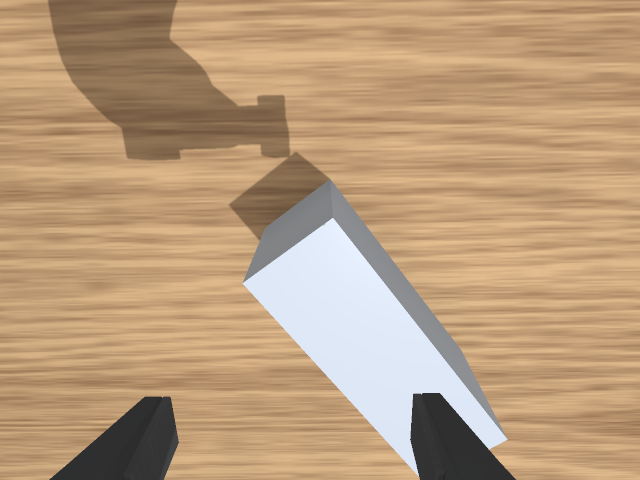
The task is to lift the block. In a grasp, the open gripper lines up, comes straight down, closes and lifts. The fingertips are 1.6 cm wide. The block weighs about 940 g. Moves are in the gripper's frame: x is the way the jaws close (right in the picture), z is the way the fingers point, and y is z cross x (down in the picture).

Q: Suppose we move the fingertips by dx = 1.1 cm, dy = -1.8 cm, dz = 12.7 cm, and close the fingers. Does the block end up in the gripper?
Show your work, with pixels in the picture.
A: Open fingertips: (268, 216) and (386, 214)
Their height above the table: 8.3 cm
Way in: clear.
The fingers overlap it by 1.2 cm from their tips.
They meet a corner or a slope.
That's too steep for friction to hold.
Answer: No

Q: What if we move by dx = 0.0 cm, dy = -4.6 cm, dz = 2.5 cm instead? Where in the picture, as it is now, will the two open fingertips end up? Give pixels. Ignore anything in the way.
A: (181, 228) and (402, 224)

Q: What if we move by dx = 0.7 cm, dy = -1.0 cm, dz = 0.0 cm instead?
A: (198, 387) and (442, 384)
